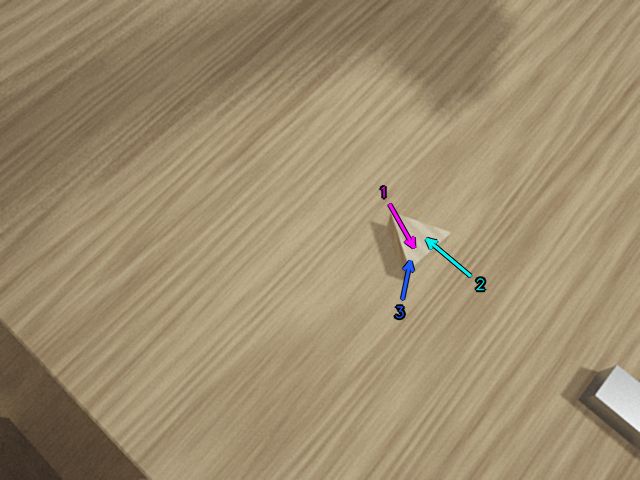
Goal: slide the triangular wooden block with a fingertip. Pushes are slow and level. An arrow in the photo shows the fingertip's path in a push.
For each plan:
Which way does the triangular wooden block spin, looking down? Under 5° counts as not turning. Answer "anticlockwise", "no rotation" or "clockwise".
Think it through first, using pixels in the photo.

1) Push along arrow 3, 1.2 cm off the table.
Center of mass: [414, 244]
Path: [402, 298] to [410, 261]
The line of the push goes through the center of mass.
That leaves almost no lever to turn it.
Answer: no rotation
